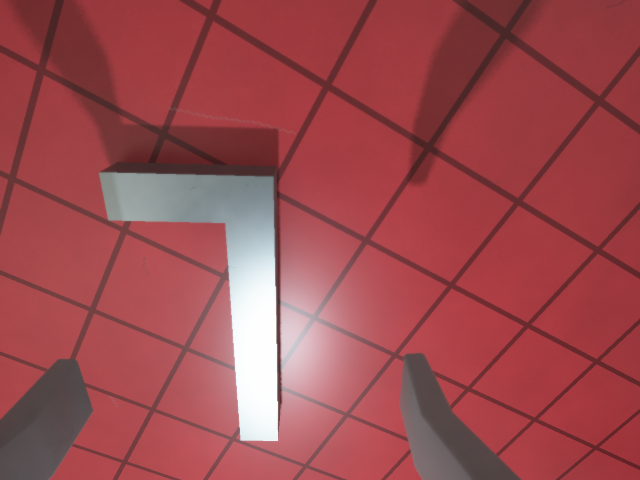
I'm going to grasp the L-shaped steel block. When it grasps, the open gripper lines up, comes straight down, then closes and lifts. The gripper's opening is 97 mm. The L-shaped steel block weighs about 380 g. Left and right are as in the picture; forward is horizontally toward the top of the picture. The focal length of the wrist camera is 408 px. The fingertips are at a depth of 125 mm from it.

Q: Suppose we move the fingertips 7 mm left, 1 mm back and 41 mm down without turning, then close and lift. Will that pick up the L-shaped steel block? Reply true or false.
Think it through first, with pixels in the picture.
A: Open fingertips: [121, 313] and [364, 309]
Their height above the table: 20 mm
Way in: clear.
Between the pads: nothing. They close 5 mm short of it.
Answer: false

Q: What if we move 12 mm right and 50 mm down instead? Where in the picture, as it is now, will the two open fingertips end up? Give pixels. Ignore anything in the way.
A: [174, 298] and [406, 294]

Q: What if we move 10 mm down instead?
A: [100, 365] and [395, 360]
